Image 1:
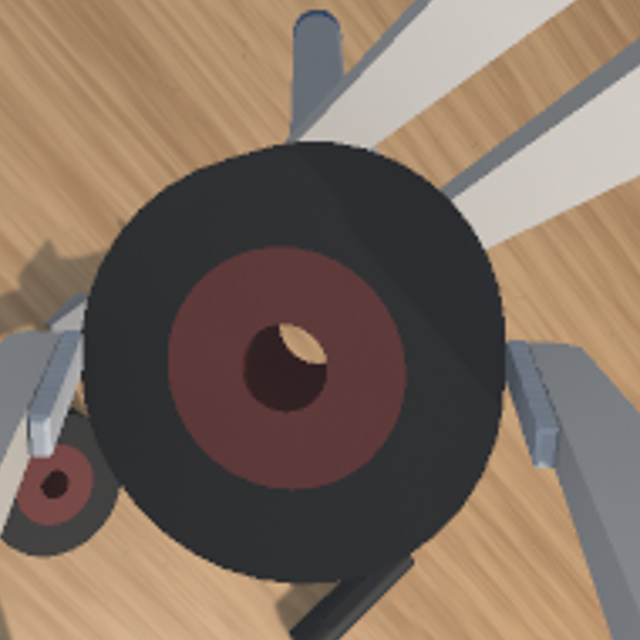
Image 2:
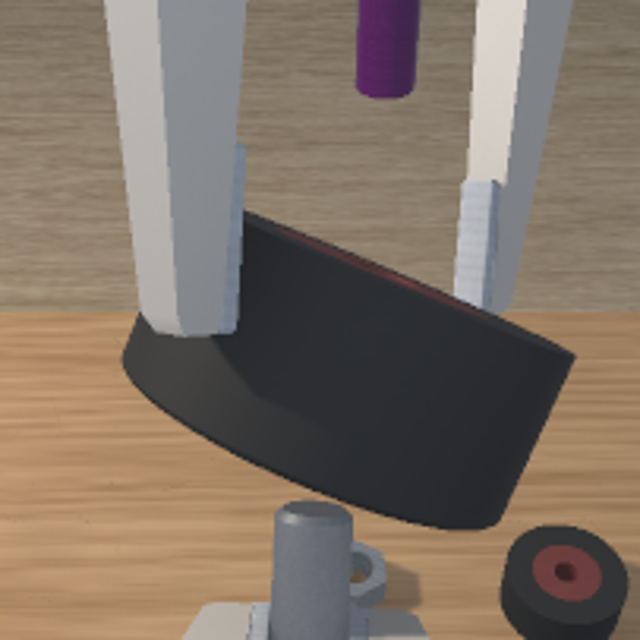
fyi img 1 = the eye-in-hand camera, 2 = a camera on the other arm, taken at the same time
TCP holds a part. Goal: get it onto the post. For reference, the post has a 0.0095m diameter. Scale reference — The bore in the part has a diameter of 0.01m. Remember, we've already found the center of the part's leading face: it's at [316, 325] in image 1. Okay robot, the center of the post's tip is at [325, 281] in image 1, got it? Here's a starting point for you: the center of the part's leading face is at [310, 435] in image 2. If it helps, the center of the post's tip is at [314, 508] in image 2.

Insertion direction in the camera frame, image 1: [0.02, -0.32, 0.95]
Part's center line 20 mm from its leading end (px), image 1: [286, 364]
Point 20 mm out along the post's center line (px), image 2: [320, 342]
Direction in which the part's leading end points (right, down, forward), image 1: [0.20, -0.02, 0.98]
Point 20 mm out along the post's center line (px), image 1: [328, 361]
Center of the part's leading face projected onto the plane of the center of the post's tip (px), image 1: [316, 294]

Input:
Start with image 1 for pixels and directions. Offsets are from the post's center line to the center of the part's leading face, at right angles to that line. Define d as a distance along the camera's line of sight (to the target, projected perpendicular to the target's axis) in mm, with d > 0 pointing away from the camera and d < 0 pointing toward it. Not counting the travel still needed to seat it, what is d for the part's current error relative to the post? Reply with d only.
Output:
1.9

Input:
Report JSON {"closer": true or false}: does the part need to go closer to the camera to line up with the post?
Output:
{"closer": true}
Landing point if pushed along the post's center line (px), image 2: [307, 503]

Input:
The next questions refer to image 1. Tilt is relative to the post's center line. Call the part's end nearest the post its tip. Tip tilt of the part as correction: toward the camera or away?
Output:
As correction, the tip should be tilted 18° toward the camera.

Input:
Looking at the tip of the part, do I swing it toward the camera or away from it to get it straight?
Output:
Toward

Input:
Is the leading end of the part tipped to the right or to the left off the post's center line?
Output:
Right

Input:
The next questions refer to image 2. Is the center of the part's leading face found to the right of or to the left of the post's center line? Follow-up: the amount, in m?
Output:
Left, 0.0008 m

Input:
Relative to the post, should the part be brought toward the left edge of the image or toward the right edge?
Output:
It should be brought toward the right edge.
